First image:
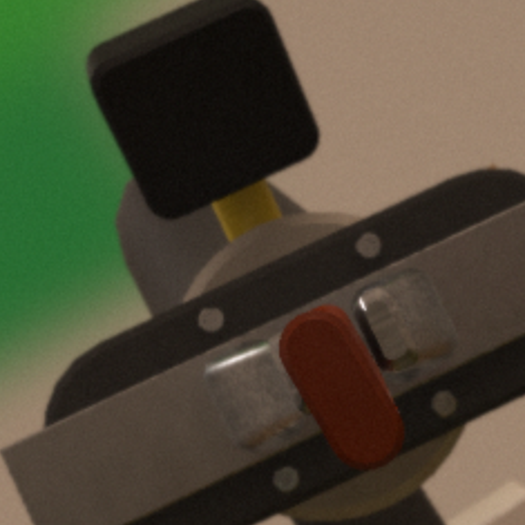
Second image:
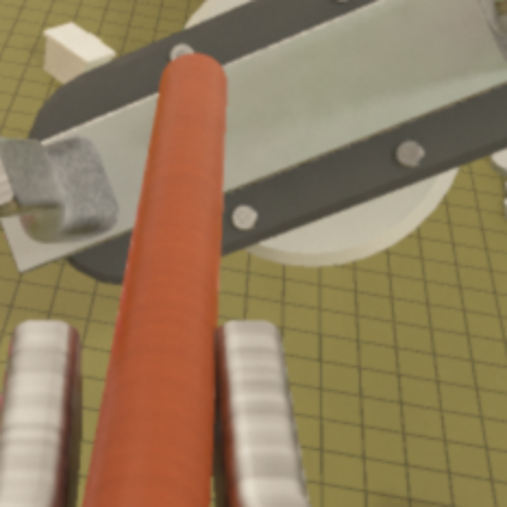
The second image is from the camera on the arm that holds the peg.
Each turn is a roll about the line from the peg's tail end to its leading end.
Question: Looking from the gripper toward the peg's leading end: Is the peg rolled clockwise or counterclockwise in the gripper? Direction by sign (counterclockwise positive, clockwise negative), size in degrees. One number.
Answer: -5
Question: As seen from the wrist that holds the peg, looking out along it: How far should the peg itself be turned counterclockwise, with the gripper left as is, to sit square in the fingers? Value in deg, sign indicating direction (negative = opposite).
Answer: 5
